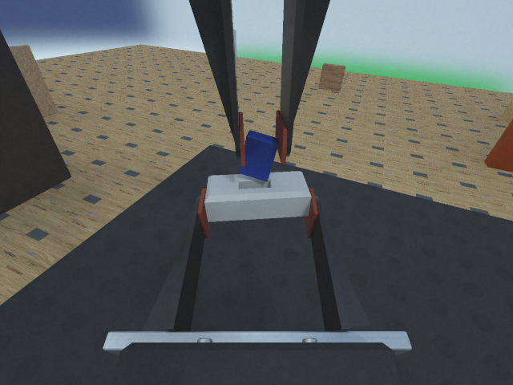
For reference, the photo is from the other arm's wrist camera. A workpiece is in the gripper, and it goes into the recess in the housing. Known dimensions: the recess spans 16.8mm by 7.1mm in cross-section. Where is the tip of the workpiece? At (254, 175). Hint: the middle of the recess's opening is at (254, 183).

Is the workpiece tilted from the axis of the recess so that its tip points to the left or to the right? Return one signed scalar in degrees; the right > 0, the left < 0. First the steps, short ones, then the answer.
Tip at (254, 175)
20 mm back along its center line: (261, 145)
If it were straight, that would be at (253, 141)
The difference has a component of 7.7 px to the right
At about 2.03 px/mm, that's 7.7 / 2.03 = 3.8 mm
Its rear end leans asin(3.8 / 20) = 11° that way, so its tip points to the left
Answer: -11
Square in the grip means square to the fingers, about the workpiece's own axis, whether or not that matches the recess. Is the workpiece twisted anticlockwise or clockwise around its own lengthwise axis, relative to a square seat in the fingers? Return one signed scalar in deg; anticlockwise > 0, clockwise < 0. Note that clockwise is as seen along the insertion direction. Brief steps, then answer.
Across its tip, its midline runs from (242, 171) to (266, 178)
Square in the fingers, that would run from (241, 174) to (267, 176)
So it's rolled about 18° clockwise
Answer: -18
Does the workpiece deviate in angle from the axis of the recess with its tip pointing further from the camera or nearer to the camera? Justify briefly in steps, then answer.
Tip at (254, 175)
20 mm back along its center line: (261, 145)
If it were straight, that would be at (253, 141)
The difference has a component of 3.2 px nearer to the camera
At about 0.93 px/mm, that's 3.2 / 0.93 = 3.4 mm
Its rear end leans asin(3.4 / 20) = 10° that way, so its tip points further from the camera
Answer: Further
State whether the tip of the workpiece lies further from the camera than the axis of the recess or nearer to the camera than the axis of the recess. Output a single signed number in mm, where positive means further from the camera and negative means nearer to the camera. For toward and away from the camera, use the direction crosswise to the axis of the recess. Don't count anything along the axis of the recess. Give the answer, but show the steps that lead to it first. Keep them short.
Tip at (254, 175), recess at (254, 183)
Gap along the axis ≈ 3.1 mm
Pushed straight in, it lands at (254, 179)
Its miss has a component of 3.9 px further from the camera
Scale that way ≈ 1.05 px/mm
Offset = 3.9 / 1.05 = 3.7 mm
Answer: +3.7
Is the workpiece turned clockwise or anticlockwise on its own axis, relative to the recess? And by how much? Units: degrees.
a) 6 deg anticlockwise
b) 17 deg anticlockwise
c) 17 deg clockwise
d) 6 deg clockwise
c
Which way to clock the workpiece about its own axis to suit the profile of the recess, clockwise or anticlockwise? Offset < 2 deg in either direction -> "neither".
Anticlockwise
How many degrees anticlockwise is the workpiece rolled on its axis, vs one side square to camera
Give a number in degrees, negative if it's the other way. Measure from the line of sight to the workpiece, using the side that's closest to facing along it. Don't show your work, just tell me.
-5
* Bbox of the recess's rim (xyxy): [239, 179, 270, 188]
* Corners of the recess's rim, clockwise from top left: (239, 180), (269, 179), (270, 186), (239, 188)
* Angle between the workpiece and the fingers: 15 deg
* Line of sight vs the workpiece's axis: 47 deg
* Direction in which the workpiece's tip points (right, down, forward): [-0.18, 0.67, 0.72]
